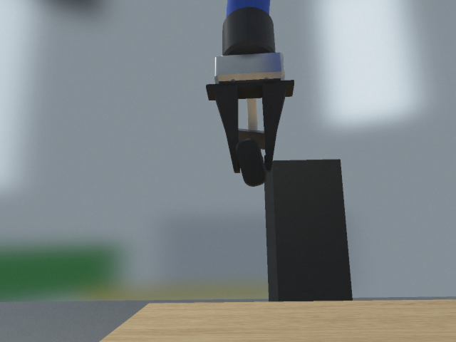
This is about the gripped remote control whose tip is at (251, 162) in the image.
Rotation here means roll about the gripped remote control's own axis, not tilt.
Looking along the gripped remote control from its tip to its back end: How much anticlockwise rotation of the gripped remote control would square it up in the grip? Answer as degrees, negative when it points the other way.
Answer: -13
